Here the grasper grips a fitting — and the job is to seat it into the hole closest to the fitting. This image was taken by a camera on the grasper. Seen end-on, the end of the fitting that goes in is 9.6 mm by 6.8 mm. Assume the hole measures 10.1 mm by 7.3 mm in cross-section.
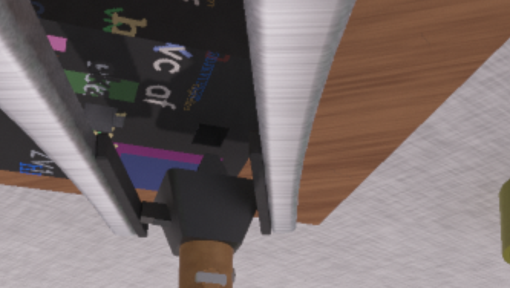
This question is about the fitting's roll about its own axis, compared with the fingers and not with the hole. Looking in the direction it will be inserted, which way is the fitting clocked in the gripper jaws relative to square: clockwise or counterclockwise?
Clockwise
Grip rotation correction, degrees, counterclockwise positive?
+20.1°
